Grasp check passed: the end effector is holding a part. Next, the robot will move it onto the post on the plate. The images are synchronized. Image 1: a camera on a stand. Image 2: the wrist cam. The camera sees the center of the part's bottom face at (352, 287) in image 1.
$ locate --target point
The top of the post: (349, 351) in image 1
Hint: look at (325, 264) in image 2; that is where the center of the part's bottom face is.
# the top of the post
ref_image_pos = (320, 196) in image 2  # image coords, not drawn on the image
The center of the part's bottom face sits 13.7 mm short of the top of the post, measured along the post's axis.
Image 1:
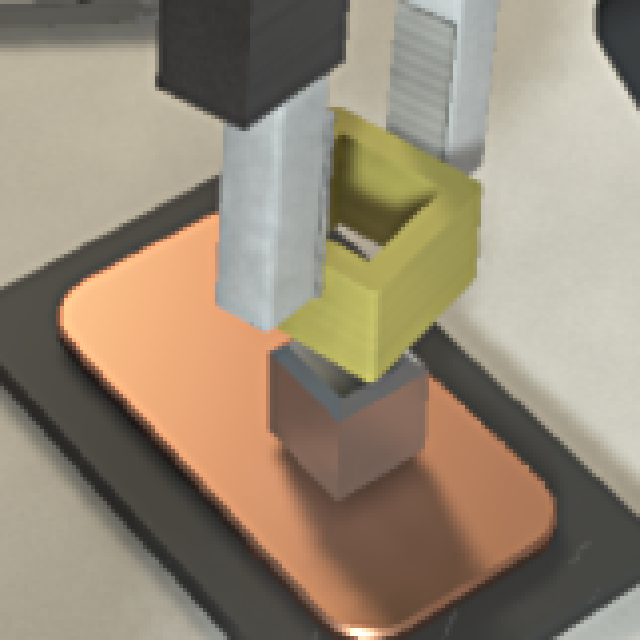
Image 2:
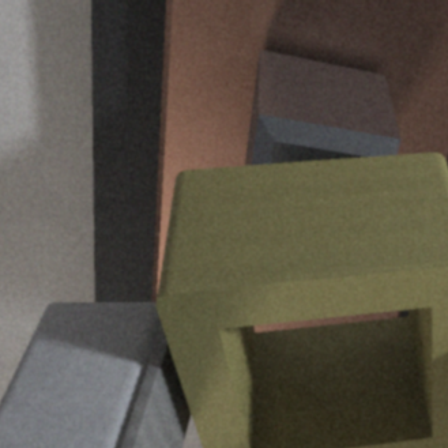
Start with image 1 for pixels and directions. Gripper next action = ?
Turn the part 15.4 degrees clockwise, as seen from its back end. Then guide it straight on.
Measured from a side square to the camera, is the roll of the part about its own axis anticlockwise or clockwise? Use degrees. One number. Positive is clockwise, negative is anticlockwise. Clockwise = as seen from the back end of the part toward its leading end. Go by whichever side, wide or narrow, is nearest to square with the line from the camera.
+35.2
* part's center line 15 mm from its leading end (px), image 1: (354, 214)
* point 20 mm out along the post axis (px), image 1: (352, 257)
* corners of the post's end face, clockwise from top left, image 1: (287, 344), (356, 306), (411, 358), (341, 398)
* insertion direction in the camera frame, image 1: [0.02, 0.78, 0.62]
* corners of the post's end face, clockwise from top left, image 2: (274, 141), (383, 159), (361, 244), (260, 231)
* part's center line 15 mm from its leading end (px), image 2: (334, 361)
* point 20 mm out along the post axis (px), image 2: (330, 302)
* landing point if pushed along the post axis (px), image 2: (319, 195)
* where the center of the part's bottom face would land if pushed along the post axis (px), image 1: (350, 351)
